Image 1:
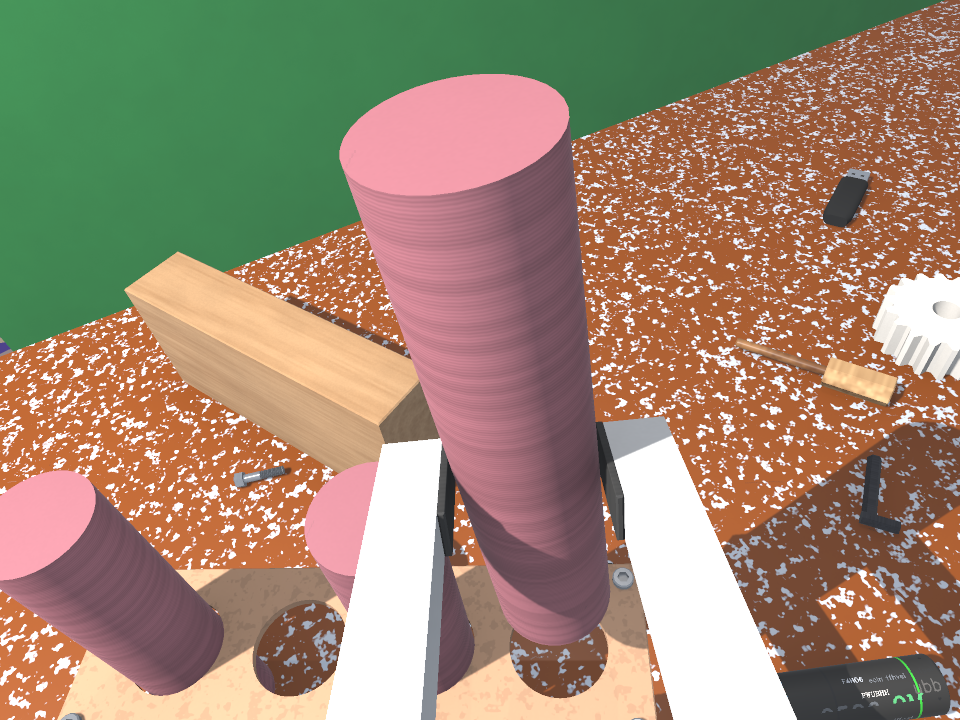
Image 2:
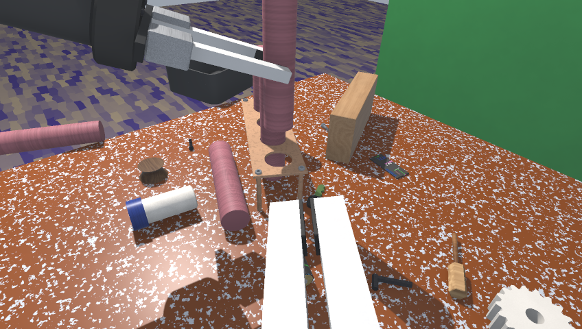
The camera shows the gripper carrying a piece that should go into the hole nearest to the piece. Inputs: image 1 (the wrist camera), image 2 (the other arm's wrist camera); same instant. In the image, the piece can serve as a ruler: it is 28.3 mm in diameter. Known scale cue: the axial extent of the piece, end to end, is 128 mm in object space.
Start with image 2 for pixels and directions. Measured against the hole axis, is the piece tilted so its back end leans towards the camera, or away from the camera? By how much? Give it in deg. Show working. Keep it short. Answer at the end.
If it were straight, the piece would be seen about 60° from end-on
It's seen about 64° from end-on
Its back end leans 64 - 60 = 4° away from the camera, so its bottom points towards the camera
So: 4 degrees away

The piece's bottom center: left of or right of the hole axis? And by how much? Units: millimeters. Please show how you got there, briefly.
Bottom at (278, 125), hole at (278, 158)
Gap along the axis ≈ 39.4 mm
Pushed straight in, it lands at (278, 158)
Its miss has a component of 0.3 px left
Scale that way ≈ 0.96 px/mm
Offset = 0.3 / 0.96 = 0.3 mm
So: 0.3 mm left

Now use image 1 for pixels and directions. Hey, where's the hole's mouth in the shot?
(558, 645)

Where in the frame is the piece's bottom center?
(553, 589)

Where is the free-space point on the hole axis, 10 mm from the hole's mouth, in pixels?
(557, 632)

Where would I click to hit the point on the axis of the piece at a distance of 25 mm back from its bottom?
(543, 541)

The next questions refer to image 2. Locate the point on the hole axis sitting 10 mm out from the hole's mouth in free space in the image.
(278, 150)

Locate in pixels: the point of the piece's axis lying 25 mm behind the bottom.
(278, 101)

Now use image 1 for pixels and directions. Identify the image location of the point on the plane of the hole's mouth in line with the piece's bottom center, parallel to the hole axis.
(558, 646)

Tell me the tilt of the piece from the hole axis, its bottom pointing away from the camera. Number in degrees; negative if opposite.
-1
